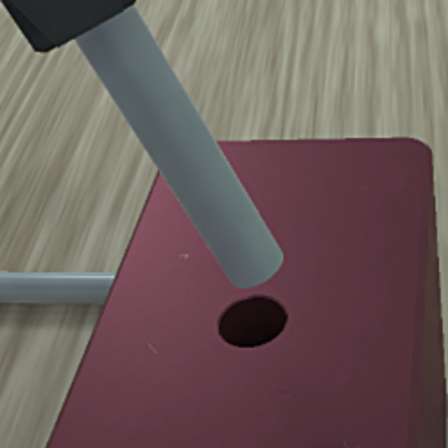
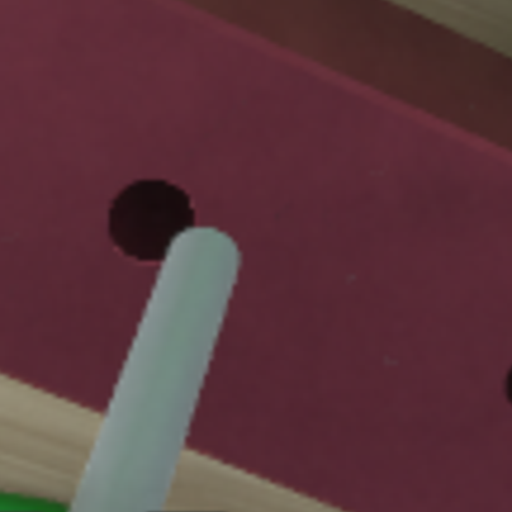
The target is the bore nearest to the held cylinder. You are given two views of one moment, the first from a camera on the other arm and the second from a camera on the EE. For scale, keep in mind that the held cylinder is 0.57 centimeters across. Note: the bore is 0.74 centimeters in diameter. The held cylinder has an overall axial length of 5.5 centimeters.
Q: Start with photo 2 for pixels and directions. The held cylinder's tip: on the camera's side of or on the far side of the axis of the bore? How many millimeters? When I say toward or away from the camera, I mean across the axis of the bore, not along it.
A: Camera's side, 1.9 mm
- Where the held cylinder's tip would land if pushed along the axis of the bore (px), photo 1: (273, 351)
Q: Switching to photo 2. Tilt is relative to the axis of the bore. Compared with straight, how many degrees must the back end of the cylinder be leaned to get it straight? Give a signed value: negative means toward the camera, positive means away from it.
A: -17°
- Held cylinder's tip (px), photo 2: (204, 257)
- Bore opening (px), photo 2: (151, 221)
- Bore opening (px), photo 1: (252, 320)
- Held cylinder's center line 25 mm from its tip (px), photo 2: (127, 477)
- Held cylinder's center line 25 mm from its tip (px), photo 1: (126, 58)
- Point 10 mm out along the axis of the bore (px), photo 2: (140, 261)
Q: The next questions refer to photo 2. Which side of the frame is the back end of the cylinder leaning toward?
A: Left
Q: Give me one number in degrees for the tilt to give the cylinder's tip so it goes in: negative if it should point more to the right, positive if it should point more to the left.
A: +5°
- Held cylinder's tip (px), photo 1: (256, 266)
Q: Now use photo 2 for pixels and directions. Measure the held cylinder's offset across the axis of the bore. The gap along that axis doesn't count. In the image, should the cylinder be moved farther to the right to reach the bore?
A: No
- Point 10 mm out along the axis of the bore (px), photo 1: (237, 252)
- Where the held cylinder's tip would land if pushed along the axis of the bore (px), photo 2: (212, 210)
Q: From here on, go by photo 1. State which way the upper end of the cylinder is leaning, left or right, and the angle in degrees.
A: Left, 17 degrees
